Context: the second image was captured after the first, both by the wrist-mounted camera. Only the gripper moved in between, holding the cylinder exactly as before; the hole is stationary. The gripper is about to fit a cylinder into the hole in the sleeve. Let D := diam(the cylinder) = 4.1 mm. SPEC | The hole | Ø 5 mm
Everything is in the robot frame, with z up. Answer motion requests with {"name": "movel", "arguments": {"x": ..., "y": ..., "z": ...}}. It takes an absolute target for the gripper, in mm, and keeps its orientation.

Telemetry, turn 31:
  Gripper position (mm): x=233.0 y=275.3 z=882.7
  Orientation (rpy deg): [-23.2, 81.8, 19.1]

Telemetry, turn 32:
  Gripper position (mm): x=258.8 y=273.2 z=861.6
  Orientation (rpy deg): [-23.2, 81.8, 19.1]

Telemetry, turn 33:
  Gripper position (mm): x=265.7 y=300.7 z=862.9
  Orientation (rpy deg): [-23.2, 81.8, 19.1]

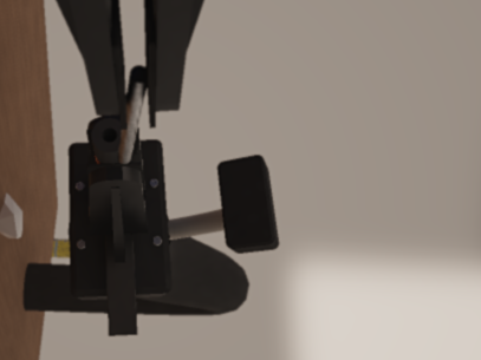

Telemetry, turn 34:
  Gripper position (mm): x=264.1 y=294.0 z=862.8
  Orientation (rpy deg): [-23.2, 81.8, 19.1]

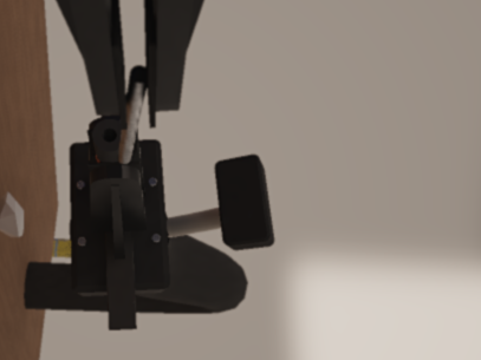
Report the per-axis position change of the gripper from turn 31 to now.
x=31.1 y=18.7 z=-19.9
